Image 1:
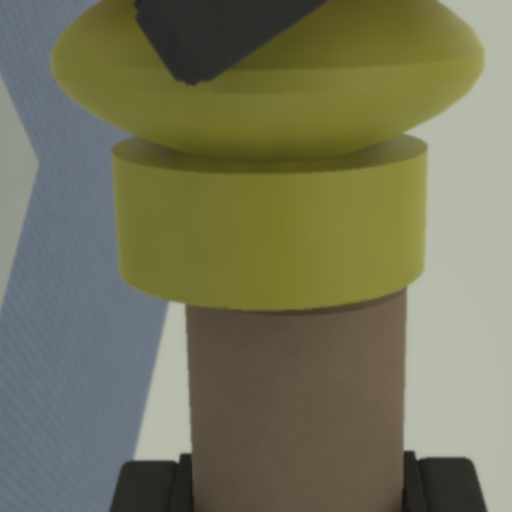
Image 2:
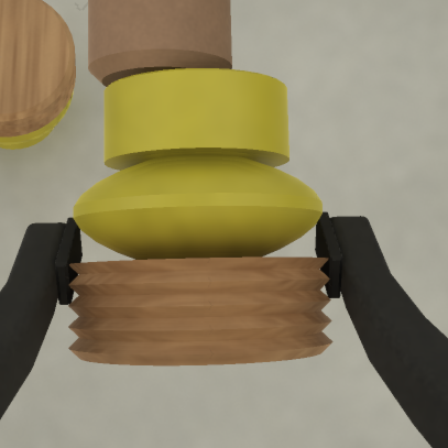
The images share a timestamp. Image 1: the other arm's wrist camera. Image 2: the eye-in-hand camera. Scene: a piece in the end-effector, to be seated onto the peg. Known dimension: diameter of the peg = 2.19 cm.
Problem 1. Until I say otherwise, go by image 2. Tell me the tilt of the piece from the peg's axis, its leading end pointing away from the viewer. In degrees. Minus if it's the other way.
0.0
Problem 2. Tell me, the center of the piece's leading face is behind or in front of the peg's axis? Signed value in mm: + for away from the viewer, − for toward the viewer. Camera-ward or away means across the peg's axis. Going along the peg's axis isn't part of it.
2.2
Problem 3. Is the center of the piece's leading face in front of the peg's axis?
No
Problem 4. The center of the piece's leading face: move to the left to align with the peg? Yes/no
Yes
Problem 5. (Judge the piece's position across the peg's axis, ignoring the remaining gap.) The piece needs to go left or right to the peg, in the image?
Left
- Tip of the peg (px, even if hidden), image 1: (295, 263)
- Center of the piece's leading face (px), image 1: (272, 267)
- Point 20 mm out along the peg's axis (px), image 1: (293, 49)
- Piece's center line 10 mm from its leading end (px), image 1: (270, 158)
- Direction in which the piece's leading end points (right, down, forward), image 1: [0.01, 0.93, 0.36]
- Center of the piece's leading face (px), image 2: (195, 91)
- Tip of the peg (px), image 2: (160, 82)
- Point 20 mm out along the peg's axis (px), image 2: (162, 213)
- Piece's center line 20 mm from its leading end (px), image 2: (198, 220)
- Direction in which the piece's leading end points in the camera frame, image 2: [-0.02, -0.99, 0.13]
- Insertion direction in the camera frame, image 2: [-0.02, -0.99, 0.13]
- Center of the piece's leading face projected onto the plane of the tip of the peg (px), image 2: (195, 85)
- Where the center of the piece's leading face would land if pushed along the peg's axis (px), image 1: (272, 277)
